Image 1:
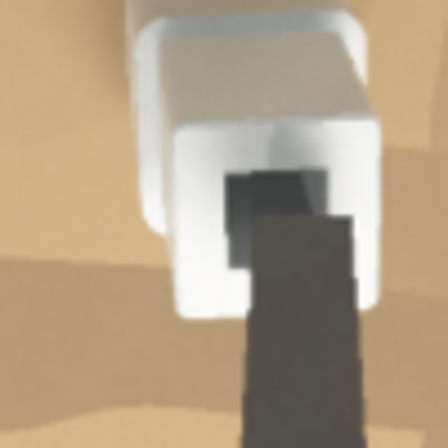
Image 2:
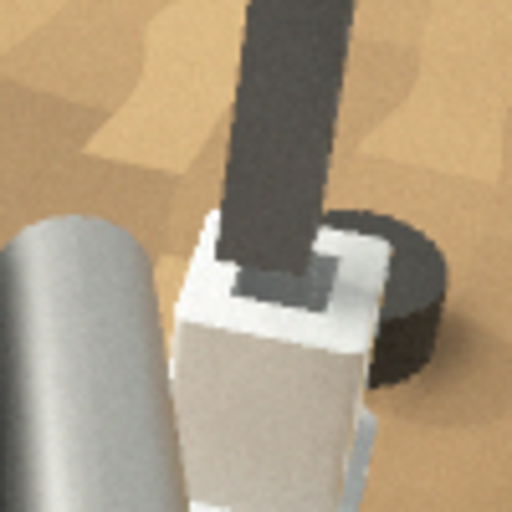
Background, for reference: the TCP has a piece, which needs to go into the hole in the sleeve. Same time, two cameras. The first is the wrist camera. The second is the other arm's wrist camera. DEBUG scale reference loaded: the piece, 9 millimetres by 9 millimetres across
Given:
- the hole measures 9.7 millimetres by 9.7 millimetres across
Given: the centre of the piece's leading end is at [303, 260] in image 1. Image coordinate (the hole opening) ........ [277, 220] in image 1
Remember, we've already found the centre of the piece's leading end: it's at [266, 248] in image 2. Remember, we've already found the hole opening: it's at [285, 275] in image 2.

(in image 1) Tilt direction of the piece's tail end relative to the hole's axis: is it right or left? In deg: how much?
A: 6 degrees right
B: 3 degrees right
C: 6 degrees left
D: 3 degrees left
C
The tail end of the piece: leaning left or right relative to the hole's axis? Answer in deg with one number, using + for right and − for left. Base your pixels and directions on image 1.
-6
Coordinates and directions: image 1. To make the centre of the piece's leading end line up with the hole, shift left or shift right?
Left
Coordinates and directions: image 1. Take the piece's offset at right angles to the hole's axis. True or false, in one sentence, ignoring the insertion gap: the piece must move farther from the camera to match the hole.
False, it must not move farther from the camera.
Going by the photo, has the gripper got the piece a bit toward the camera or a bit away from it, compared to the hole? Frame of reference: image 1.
A bit away from the camera, 2.5 mm.
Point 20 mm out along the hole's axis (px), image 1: [302, 313]
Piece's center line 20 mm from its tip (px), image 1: [303, 361]
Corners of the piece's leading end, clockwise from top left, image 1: [252, 213], [353, 213], [352, 305], [254, 306]
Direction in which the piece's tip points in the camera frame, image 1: [0.01, -0.55, 0.84]
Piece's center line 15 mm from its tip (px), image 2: [285, 115]
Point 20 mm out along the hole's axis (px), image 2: [310, 112]
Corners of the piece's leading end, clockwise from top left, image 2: [230, 218], [318, 234], [304, 279], [213, 262]
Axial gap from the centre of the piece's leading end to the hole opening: 4.4 mm
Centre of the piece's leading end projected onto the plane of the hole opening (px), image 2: [261, 282]
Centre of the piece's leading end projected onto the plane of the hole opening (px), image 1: [297, 241]
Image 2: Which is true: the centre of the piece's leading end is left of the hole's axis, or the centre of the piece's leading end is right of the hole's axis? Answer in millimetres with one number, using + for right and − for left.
-2.3
